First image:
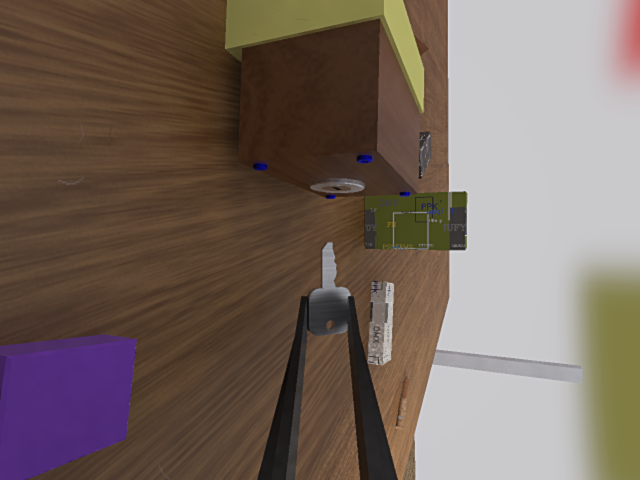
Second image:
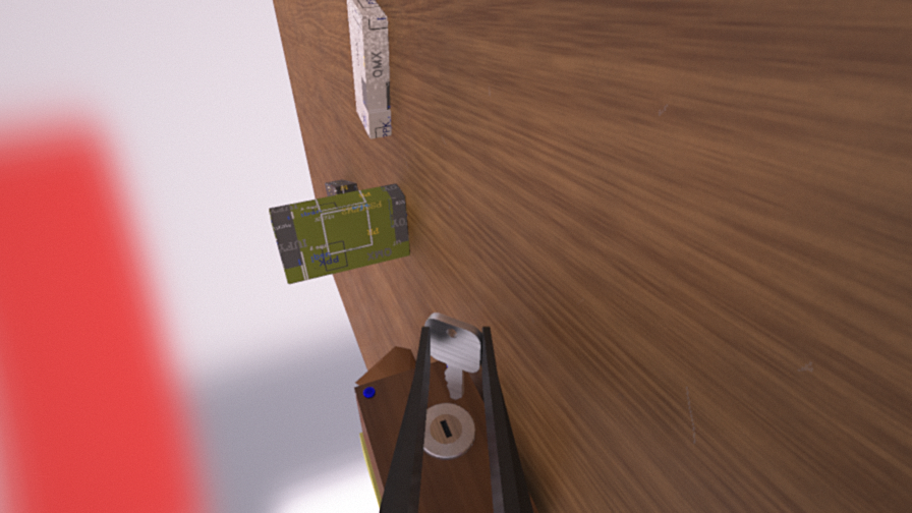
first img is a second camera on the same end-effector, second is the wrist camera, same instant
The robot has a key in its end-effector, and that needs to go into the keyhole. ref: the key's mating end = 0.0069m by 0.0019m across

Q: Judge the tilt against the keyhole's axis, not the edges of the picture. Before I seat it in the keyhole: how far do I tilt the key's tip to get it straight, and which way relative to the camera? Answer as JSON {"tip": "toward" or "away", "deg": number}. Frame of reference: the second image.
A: {"tip": "away", "deg": 3}
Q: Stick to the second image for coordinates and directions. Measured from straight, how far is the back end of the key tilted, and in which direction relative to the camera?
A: 3°, away from the camera
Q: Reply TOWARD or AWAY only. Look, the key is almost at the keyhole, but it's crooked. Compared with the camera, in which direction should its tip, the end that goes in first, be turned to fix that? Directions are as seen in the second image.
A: AWAY
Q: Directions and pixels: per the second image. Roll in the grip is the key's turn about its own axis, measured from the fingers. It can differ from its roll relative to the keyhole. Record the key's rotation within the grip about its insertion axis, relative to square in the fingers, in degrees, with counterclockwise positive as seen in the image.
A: -26°
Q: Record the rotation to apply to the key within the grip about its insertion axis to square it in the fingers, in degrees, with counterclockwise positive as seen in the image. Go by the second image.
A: +26°
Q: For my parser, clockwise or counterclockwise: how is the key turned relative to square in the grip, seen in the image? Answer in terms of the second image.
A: clockwise
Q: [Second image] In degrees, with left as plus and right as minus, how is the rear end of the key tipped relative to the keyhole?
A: +2°
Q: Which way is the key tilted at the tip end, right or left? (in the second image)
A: Right
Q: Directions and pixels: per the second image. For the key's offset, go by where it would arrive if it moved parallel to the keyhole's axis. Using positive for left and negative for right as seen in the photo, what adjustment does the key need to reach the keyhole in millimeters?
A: +2.7 mm
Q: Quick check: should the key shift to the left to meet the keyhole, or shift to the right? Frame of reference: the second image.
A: It should shift to the left.
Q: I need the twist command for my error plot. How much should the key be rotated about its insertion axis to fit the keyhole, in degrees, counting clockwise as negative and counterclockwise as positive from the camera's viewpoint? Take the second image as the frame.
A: -41°
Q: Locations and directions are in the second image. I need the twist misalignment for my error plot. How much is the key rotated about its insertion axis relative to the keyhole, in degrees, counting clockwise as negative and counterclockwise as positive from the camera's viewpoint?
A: 41°
